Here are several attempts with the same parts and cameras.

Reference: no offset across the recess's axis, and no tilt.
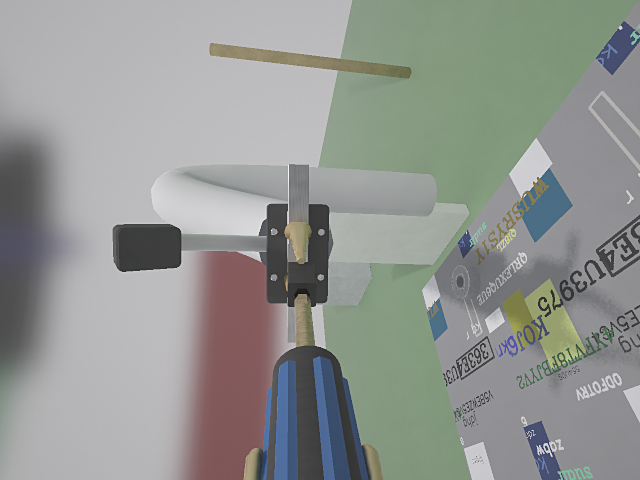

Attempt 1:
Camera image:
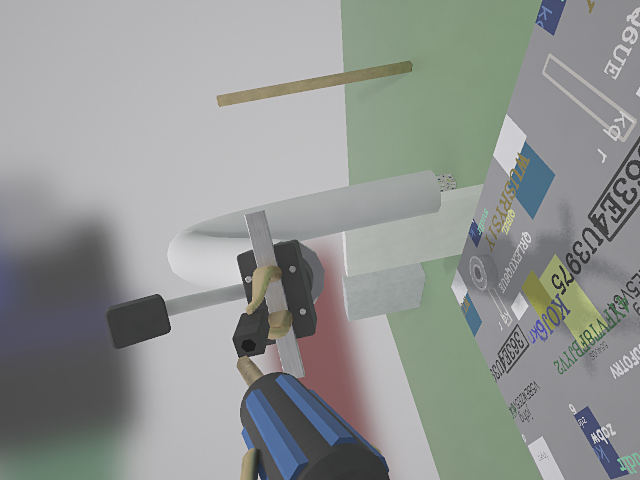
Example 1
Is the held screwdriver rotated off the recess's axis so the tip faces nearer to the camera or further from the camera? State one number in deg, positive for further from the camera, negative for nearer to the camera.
23

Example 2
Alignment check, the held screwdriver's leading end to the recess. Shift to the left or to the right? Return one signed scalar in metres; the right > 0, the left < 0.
-0.0002

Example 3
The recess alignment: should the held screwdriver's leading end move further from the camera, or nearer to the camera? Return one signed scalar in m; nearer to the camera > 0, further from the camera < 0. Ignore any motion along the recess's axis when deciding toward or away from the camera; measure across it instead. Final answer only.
-0.0012
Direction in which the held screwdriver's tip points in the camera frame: [-0.38, 0.01, 0.92]

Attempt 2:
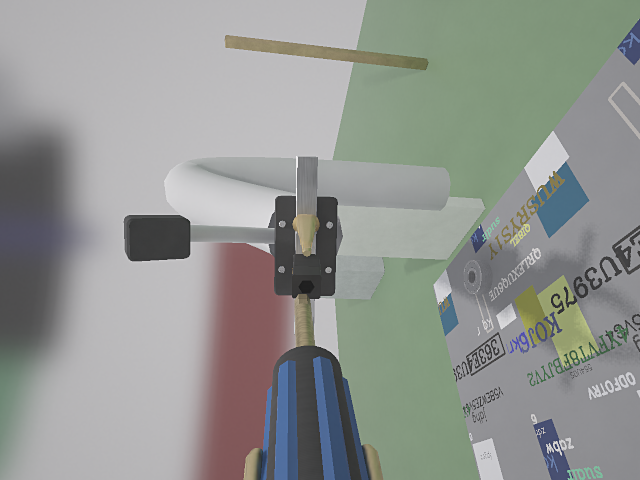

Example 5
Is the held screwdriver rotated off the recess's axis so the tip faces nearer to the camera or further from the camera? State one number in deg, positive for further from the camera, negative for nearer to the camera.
1

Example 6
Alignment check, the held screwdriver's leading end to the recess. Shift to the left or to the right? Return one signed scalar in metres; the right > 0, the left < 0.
0.0020

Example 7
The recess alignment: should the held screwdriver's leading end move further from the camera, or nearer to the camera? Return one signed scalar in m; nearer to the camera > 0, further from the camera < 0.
0.0033
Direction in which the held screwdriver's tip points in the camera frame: [-0.07, -0.34, 0.94]

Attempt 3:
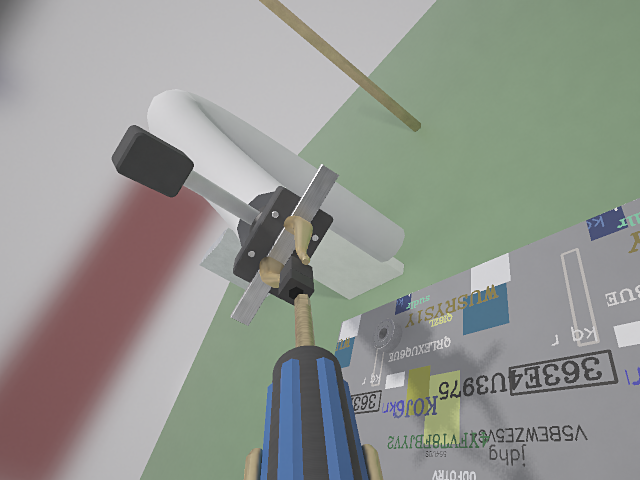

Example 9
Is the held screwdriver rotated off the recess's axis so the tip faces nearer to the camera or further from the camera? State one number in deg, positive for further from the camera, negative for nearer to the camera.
2

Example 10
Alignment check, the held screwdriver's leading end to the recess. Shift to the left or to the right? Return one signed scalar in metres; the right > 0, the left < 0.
-0.0030

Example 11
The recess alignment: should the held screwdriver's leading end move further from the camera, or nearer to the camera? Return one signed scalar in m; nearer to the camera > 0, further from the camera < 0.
-0.0016
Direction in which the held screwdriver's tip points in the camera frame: [-0.07, -0.34, 0.94]

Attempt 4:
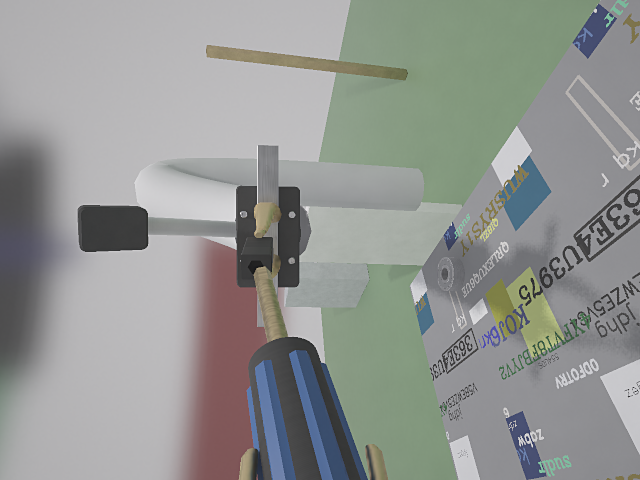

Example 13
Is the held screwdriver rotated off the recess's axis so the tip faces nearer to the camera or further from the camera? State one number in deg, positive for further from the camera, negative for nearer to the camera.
-9

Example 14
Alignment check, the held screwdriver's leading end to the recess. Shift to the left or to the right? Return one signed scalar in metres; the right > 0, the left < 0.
-0.0030

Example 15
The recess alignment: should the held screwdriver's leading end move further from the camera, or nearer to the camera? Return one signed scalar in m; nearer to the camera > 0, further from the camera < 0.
-0.0025
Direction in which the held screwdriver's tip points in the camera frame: [-0.26, -0.50, 0.82]

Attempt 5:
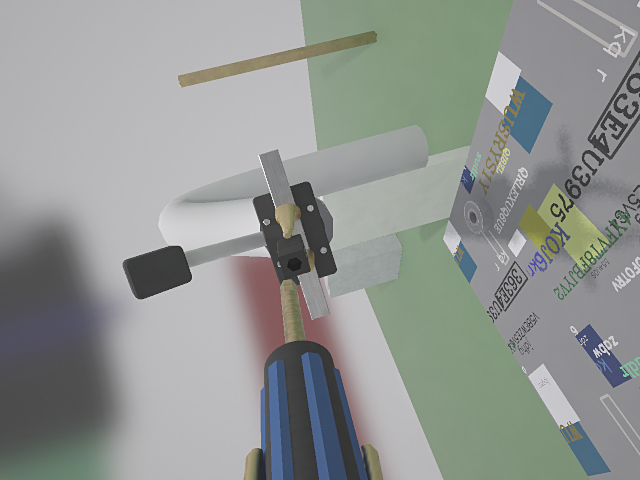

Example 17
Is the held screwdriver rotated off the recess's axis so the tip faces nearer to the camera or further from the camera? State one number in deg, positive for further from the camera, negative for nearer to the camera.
-6

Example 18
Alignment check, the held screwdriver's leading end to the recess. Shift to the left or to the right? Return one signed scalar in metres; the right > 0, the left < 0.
0.0041

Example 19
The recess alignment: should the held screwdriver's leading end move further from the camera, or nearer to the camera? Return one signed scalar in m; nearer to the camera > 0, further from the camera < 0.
0.0018
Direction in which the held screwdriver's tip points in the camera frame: [-0.14, -0.43, 0.89]

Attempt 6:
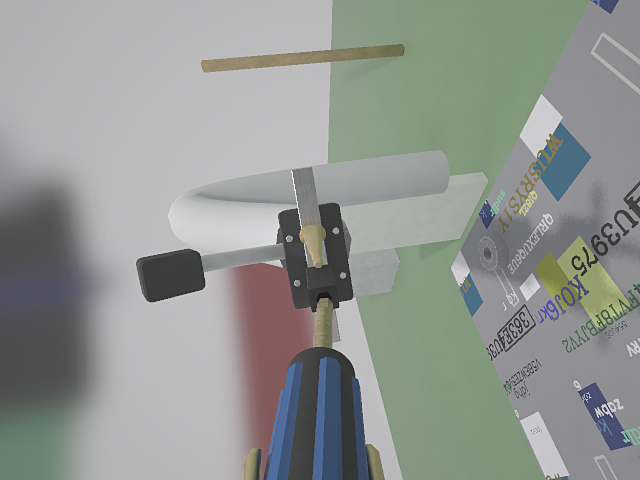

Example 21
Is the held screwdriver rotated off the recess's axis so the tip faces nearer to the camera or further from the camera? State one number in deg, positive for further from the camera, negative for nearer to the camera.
3

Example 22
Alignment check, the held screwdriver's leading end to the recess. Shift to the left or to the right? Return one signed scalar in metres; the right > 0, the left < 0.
0.0000

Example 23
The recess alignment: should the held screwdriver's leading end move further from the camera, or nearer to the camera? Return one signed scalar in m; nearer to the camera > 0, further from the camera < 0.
0.0000
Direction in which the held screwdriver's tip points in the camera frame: [0.04, -0.32, 0.95]

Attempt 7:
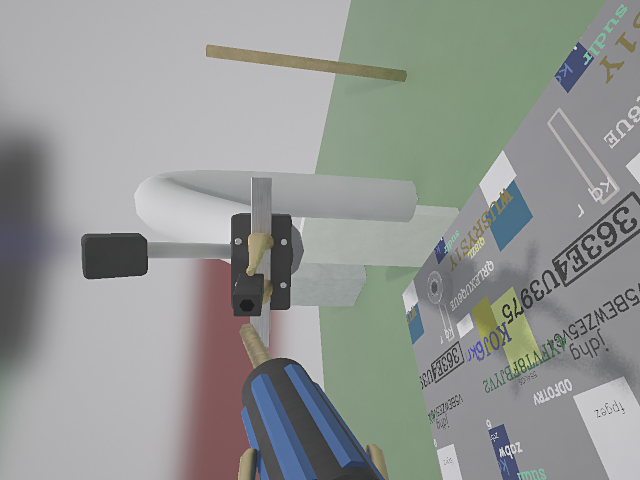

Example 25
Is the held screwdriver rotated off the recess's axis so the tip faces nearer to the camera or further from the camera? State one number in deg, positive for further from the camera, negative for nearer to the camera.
13

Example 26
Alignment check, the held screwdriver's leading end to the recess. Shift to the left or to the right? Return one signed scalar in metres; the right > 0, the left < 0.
-0.0023

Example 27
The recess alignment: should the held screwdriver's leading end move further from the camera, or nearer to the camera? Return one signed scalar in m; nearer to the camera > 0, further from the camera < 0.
0.0008
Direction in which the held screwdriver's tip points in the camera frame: [-0.36, -0.18, 0.92]
